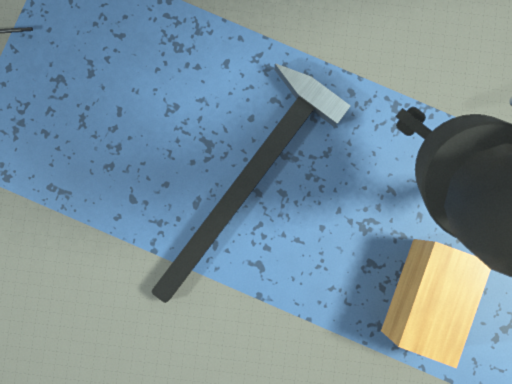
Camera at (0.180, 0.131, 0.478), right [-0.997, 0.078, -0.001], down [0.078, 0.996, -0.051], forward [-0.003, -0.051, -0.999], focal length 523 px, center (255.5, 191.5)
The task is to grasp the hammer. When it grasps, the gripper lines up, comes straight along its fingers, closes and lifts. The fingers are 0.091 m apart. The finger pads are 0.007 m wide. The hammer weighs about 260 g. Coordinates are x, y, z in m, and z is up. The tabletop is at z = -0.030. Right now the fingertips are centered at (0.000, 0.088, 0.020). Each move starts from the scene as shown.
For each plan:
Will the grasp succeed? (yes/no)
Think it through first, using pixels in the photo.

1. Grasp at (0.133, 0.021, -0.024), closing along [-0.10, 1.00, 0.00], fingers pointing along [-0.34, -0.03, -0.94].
Open fingertips: (286, 55) and (303, 147)
Their height above the table: 0.006 m
Way in: clear.
The fingers overlap it by 0.017 m from their tips.
They meet a corner or a slope.
That's too steep for friction to hold.
Answer: no

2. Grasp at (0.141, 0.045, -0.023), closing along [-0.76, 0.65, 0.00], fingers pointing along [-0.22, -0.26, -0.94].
Open fingertips: (251, 98) and (328, 153)
Their height above the table: 0.007 m
Way in: clear.
The fingers overlap it by 0.011 m from their tips.
Width at the pads: 0.018 m
Once gripped, the pads press on it head-on.
Weight: about 260 g
Center of mass: (302, 112)
The pads can hold that.
Answer: yes
